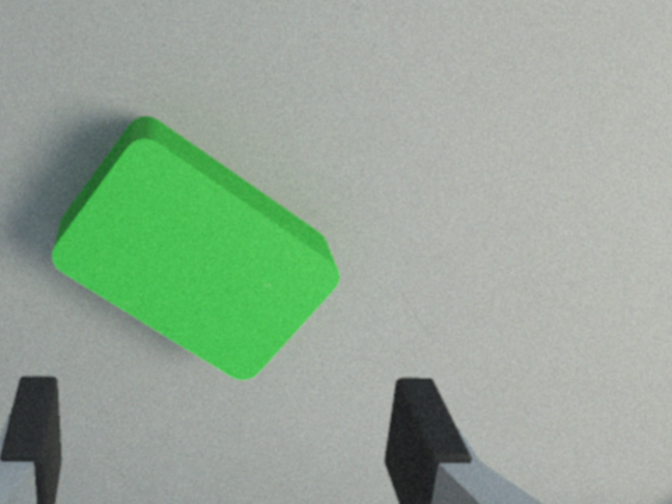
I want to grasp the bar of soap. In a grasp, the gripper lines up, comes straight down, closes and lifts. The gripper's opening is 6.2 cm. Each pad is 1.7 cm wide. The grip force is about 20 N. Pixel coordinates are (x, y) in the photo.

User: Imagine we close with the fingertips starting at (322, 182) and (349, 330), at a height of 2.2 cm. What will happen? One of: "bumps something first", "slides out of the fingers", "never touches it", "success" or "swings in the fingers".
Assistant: slides out of the fingers
